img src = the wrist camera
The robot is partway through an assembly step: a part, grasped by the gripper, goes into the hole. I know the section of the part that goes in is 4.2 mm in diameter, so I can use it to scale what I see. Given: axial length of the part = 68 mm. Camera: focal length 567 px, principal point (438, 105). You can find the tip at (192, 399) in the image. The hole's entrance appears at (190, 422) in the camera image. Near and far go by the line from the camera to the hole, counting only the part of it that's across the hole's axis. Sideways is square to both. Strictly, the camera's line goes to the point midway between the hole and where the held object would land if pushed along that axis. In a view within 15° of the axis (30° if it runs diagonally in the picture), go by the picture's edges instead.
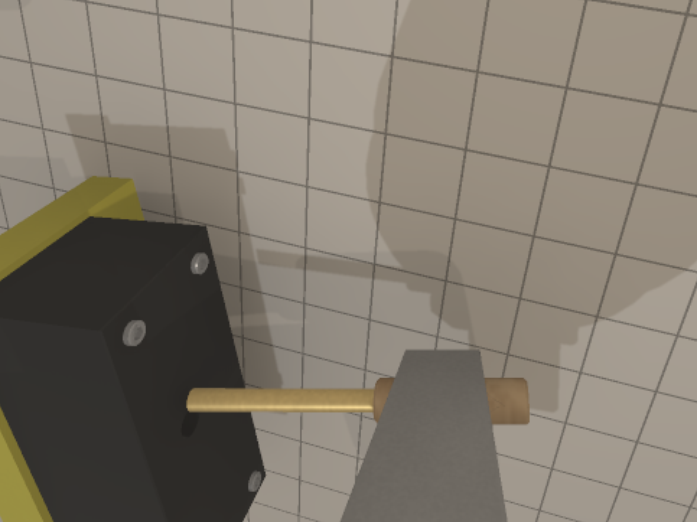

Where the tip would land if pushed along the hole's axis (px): (186, 398)
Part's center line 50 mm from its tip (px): (437, 400)
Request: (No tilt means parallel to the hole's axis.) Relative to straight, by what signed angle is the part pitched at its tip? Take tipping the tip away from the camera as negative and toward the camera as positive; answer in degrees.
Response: +5°
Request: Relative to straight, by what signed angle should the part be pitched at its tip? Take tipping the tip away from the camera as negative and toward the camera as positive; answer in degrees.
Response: -5°
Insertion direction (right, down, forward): [-0.98, -0.03, 0.21]
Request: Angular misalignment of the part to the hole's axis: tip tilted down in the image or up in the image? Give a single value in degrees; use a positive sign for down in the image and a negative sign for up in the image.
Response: +7
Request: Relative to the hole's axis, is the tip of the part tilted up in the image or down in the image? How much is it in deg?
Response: Down, 7°
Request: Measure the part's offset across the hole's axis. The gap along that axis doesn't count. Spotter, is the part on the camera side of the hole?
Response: Yes
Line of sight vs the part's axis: 64°
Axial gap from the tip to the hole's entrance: 1.4 mm
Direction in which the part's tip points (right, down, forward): [-1.00, 0.04, 0.08]
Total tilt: 9°
